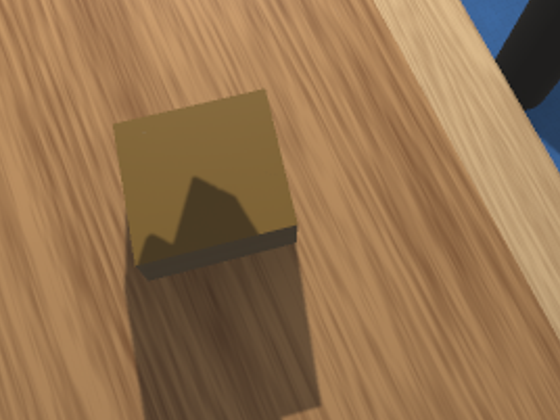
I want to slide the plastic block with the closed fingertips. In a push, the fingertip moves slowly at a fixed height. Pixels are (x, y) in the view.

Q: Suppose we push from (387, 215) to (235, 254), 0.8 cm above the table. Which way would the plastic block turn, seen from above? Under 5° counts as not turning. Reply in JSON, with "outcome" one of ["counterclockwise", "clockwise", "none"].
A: {"outcome": "clockwise"}
